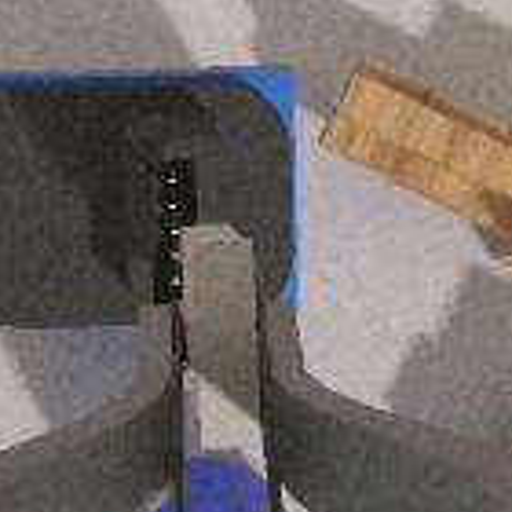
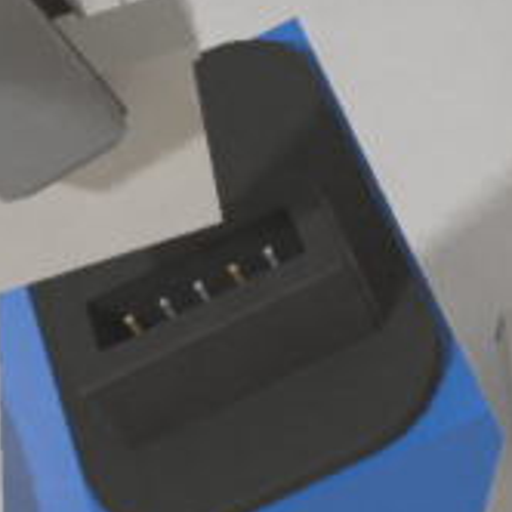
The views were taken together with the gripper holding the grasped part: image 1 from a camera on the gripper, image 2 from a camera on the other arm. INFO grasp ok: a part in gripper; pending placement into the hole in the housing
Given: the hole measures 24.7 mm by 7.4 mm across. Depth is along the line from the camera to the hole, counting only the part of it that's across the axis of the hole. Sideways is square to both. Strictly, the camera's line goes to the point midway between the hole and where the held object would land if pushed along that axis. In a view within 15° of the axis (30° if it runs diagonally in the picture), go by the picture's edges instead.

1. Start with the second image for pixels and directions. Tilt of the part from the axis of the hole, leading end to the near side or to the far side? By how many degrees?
far side, 7.0°
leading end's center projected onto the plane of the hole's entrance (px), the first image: [205, 262]

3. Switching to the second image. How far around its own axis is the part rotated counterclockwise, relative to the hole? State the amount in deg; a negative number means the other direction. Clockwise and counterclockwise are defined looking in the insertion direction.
0.0
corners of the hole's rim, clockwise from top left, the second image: [83, 302], [285, 203], [306, 251], [99, 352]

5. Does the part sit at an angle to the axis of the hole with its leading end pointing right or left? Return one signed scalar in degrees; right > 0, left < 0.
-12.3
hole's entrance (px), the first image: [174, 235]
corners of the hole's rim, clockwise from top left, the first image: [146, 160], [195, 159], [201, 306], [154, 307]
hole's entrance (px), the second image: [193, 277]
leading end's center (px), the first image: [207, 308]

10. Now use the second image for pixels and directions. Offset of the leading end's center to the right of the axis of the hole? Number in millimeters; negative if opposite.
-5.6

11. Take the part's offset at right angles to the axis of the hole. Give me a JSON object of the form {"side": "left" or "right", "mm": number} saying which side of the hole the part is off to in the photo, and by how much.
{"side": "left", "mm": 5.6}
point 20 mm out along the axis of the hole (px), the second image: [120, 169]

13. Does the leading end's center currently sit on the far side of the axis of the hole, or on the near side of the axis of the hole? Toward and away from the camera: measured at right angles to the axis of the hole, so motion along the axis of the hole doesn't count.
near side

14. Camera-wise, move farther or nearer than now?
Farther
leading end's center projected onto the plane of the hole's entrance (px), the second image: [164, 329]
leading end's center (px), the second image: [97, 235]
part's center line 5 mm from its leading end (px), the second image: [89, 204]
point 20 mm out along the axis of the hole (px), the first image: [172, 283]
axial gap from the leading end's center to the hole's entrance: 18.0 mm
